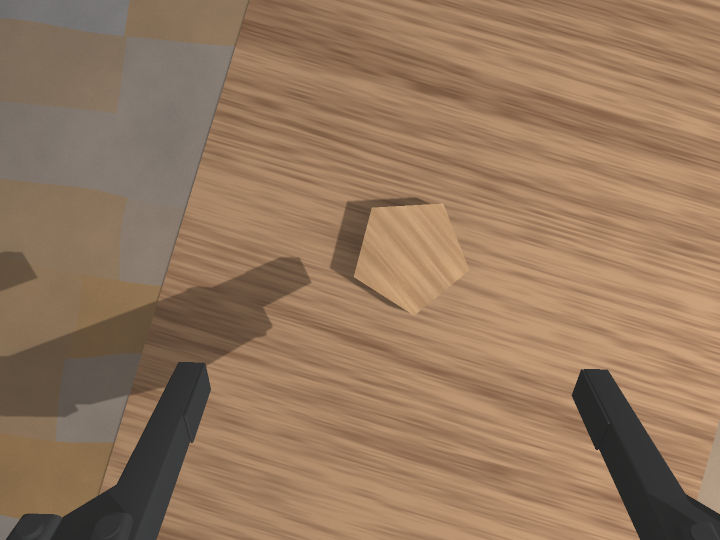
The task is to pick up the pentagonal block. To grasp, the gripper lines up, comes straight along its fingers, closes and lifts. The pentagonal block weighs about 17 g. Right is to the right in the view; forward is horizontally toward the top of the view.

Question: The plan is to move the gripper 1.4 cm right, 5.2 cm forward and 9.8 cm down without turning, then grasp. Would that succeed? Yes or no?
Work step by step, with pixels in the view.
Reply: Open fingertips: (299, 227) and (514, 231)
Their height above the table: 1.0 cm
Way in: clear.
The fingers overlap it by 0.9 cm from their tips.
Width at the pads: 4.5 cm
Once gripped, the pads press on it about 20° from head-on.
Weight: about 17 g
Center of mass: (408, 255)
The pads can hold that.
Answer: Yes

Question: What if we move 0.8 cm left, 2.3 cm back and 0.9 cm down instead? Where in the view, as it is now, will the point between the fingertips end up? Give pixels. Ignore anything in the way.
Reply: (364, 452)

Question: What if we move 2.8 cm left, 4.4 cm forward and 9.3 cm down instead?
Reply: (319, 243)

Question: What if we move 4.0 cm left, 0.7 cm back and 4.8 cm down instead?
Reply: (277, 371)

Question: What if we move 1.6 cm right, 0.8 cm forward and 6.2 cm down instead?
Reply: (422, 327)

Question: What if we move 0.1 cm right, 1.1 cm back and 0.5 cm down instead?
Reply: (394, 414)

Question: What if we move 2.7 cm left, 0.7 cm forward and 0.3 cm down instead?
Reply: (296, 354)

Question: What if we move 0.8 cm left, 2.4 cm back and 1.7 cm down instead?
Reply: (364, 445)

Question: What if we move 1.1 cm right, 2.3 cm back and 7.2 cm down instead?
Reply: (407, 399)
